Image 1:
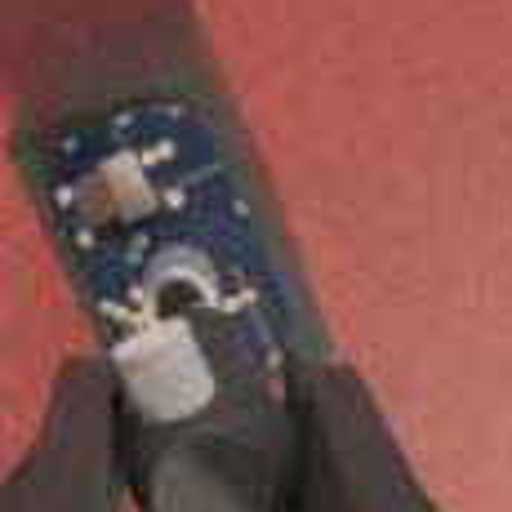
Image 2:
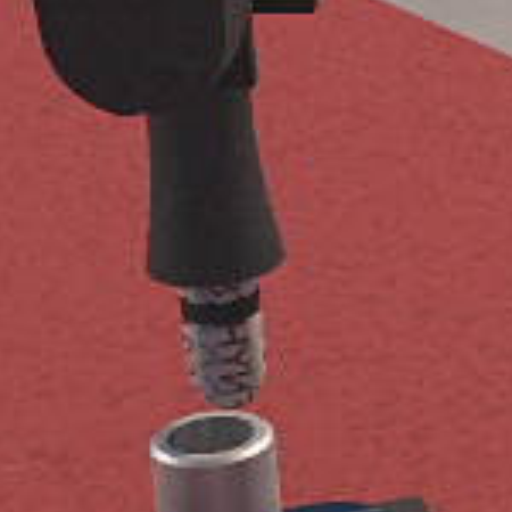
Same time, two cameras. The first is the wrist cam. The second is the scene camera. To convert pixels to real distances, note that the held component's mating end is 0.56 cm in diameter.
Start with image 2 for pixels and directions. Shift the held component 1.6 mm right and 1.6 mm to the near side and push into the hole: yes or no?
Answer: No. That move goes the wrong way. Shift the held component 1.6 mm left and 1.6 mm to the near side. Then slide it straight in.
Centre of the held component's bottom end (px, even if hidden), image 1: (198, 321)
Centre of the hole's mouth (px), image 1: (180, 307)
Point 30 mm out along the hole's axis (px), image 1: (183, 392)
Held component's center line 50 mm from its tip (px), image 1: (212, 487)
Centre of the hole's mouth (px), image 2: (211, 434)
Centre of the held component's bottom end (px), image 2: (230, 399)
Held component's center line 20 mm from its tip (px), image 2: (203, 147)
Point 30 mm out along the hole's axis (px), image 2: (170, 49)
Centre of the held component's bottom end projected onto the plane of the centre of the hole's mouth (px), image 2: (233, 422)
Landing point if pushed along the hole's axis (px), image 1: (197, 317)
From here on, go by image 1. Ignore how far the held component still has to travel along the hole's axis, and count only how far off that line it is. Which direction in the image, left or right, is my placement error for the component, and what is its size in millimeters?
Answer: Right, 1.9 mm
